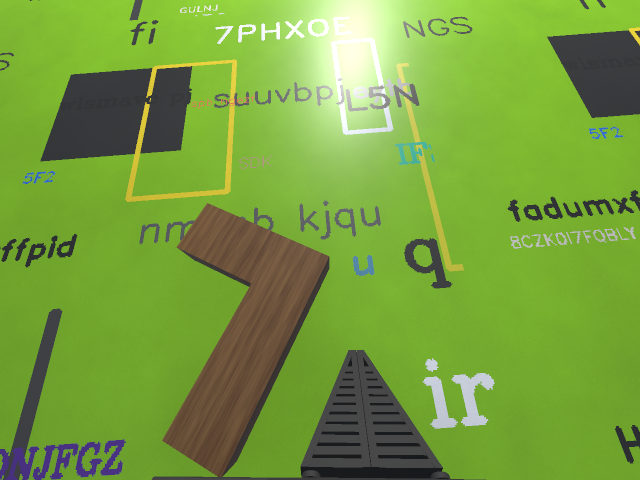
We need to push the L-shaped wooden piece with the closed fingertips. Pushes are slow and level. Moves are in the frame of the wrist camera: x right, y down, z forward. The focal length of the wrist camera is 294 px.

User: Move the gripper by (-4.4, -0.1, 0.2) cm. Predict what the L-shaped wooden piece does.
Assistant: It slides, and turns clockwise by about 15° (seen from above).

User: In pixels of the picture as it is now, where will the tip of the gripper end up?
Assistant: (257, 357)

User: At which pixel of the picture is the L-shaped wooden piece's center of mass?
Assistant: (251, 309)

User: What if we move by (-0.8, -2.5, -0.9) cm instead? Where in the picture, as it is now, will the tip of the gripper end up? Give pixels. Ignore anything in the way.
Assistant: (339, 309)
